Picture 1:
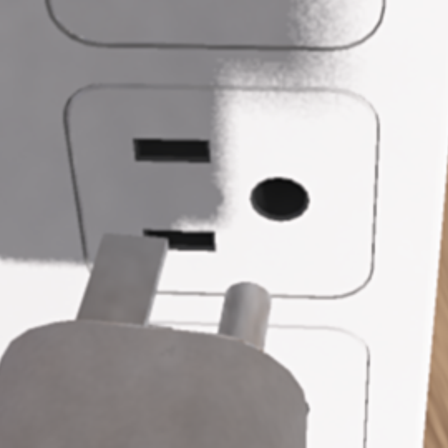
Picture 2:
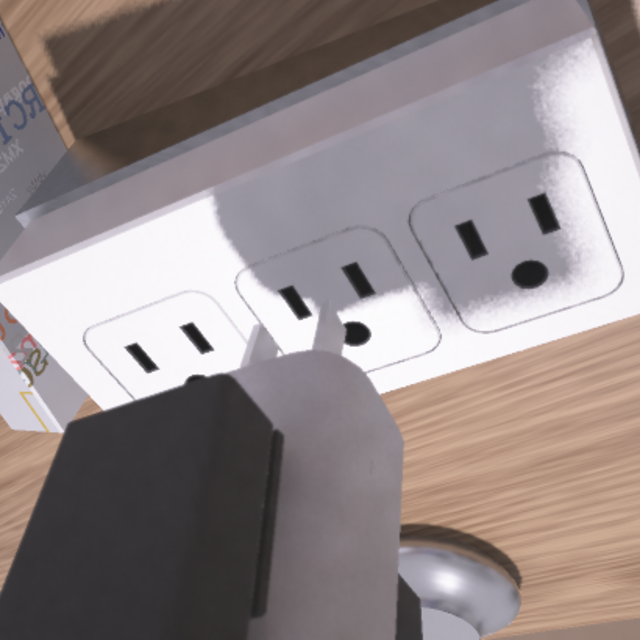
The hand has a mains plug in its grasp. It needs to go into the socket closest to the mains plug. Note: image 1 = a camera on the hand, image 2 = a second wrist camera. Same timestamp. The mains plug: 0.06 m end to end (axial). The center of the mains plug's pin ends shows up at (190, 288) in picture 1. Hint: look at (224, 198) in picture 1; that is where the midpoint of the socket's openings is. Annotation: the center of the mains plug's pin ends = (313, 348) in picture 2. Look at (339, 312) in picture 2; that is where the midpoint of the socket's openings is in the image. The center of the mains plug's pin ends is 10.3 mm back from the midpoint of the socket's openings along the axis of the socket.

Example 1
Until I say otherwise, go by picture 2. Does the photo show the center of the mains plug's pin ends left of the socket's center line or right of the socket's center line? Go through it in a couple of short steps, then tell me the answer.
Tip at (313, 348), socket at (339, 312)
Gap along the axis ≈ 10.3 mm
Pushed straight in, it lands at (319, 307)
Its miss has a component of 20.9 px left
Scale that way ≈ 5.52 px/mm
Offset = 20.9 / 5.52 = 3.8 mm
So: left

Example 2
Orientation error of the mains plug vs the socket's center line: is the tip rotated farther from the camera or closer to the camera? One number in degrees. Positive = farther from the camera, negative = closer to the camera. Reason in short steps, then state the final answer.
If it were straight, the mains plug would be seen about 45° from end-on
It's seen about 42° from end-on
Its tail end leans 45 - 42 = 3° closer to the camera, so its tip points farther from the camera
So: 3

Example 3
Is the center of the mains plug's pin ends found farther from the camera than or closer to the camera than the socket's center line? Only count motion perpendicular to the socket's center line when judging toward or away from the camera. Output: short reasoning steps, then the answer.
Picture 2: tip at (313, 348), socket at (339, 312)
Picture 1: tip at (190, 288), socket at (224, 198)
Let g be the gap along the axis, d the offset away from picture 2's camera, and s the offset to the right in picture 2
s ≈ -3.8 mm
In picture 2 it looks 6.4 mm out along the axis: 0.67 g + 0.74 d + 0.02 s = 6.4
In picture 1 it looks -2.2 mm across the axis (right is positive): 0.91 d + 0.42 s = -2.2
Solving: g = 10.4 mm, d = -0.7 mm
So: closer

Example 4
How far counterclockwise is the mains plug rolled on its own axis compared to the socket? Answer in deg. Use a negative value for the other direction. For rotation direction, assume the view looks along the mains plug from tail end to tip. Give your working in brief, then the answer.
Across its tip, its midline runs from (276, 359) to (351, 336)
Matched to the socket, that would run from (277, 359) to (351, 336)
So it's rolled about 1° clockwise
So: -1

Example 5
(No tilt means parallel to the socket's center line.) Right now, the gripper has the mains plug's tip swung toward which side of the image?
Right
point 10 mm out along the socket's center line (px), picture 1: (215, 266)
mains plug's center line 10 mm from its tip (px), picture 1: (171, 369)
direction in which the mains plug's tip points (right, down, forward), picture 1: [0.13, -0.59, 0.80]
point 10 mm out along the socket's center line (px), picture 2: (335, 352)
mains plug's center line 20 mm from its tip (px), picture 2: (293, 442)
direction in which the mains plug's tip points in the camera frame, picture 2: [0.09, -0.47, 0.88]
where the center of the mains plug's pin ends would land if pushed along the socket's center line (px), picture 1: (201, 217)

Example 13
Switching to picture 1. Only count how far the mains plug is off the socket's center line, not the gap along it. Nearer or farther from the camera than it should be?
farther

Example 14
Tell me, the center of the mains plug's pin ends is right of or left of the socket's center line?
left

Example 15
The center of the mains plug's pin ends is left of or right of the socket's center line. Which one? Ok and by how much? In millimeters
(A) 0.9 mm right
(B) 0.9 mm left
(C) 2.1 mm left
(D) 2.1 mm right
C
